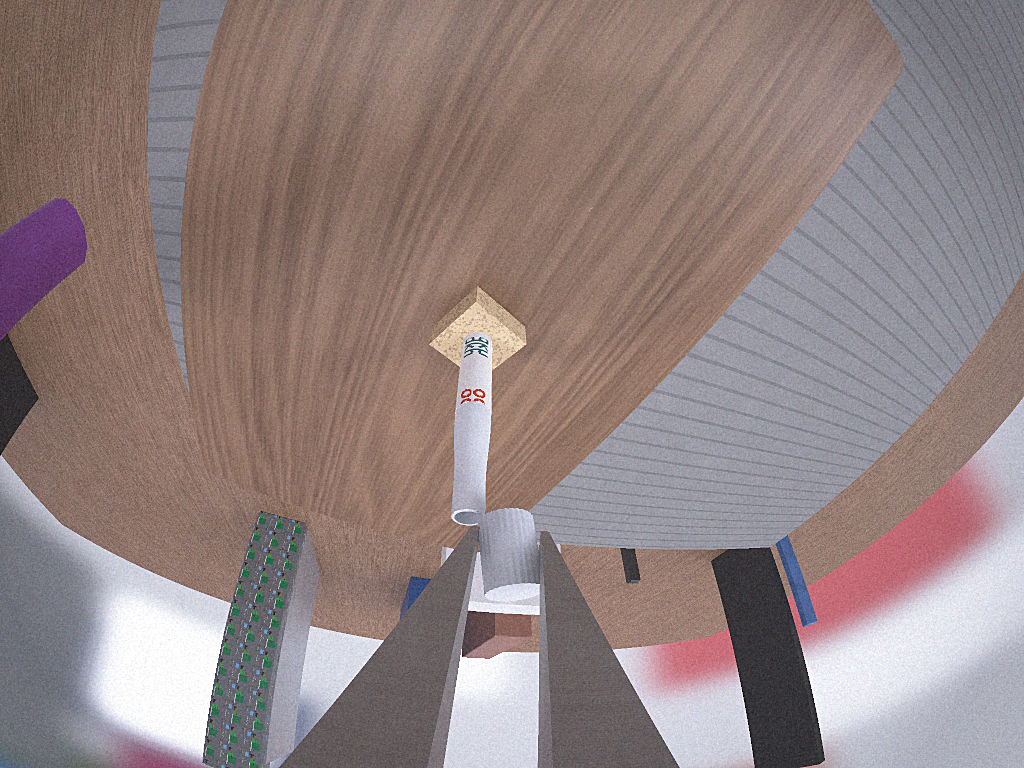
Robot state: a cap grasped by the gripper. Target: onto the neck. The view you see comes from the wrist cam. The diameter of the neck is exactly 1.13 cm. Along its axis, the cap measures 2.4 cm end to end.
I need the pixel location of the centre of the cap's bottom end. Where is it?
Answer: (505, 521)
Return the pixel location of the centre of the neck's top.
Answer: (468, 518)
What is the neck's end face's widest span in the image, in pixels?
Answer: 34 px
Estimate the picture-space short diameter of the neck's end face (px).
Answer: 16 px
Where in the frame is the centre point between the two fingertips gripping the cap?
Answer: (509, 534)
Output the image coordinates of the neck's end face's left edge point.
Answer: (451, 517)
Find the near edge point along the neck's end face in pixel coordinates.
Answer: (467, 509)
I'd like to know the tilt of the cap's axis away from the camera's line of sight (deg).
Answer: 63.3 degrees
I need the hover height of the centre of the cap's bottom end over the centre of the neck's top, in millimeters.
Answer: 3.3 mm
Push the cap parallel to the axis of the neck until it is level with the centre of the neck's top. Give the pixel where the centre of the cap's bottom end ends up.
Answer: (505, 512)
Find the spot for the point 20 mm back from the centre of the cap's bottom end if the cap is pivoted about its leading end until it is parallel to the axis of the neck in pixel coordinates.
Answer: (506, 579)
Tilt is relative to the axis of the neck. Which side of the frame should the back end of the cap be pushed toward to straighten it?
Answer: Left
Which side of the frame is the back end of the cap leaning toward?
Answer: Right
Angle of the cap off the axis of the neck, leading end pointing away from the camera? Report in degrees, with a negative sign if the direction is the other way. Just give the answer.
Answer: -1.0
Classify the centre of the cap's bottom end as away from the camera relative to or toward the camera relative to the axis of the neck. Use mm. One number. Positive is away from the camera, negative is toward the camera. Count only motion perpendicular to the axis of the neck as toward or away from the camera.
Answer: -4.2
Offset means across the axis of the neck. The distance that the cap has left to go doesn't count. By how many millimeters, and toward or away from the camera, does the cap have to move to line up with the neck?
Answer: 4.2 mm away from the camera.
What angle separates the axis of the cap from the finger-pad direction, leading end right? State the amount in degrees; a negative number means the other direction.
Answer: -11.0
